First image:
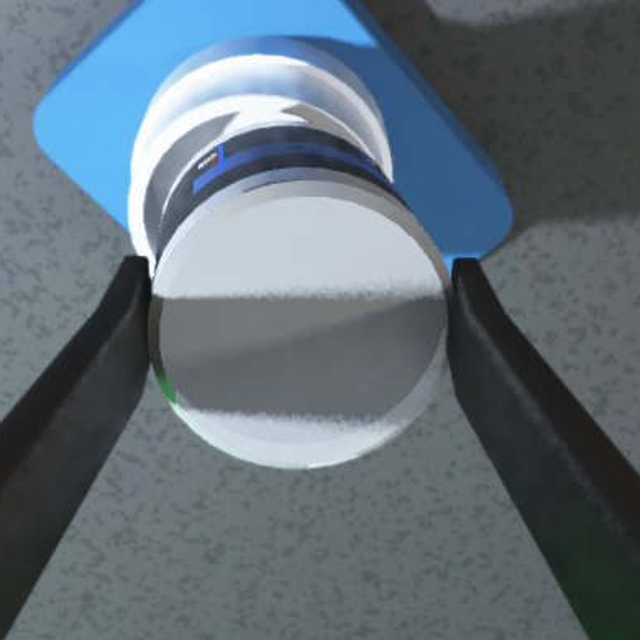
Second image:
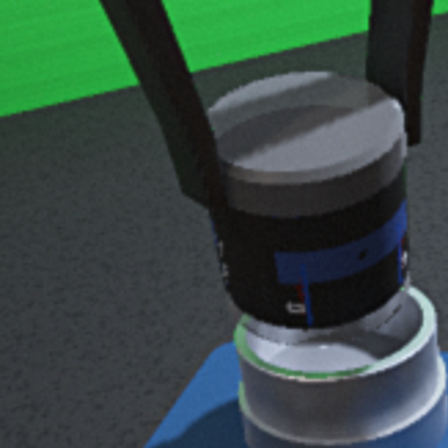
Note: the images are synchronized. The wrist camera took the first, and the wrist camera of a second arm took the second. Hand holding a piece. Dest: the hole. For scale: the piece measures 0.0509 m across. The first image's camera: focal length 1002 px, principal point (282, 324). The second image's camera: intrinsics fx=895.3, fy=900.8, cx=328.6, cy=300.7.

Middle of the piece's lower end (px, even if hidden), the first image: (281, 239)
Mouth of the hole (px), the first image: (258, 221)
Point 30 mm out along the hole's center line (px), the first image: (252, 289)
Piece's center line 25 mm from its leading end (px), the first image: (291, 279)
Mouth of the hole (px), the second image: (334, 321)
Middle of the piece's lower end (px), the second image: (318, 288)
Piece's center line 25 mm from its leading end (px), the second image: (309, 214)
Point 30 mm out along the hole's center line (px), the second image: (322, 227)
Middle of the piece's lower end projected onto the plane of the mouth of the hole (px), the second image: (324, 332)
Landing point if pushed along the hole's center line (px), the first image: (282, 209)
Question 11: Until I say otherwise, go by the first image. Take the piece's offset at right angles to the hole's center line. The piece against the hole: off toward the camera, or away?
toward the camera
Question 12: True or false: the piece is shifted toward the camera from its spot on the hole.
True
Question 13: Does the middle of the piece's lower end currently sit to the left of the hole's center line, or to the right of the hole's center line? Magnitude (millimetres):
5 mm right
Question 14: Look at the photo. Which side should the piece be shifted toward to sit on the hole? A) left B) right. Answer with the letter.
A
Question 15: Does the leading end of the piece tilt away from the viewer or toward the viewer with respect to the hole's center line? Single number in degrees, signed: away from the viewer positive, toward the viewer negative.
11
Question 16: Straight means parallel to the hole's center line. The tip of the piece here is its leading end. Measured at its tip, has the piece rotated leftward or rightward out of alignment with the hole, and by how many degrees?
Leftward, 5°
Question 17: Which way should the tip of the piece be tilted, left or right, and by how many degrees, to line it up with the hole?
Right, 5 degrees
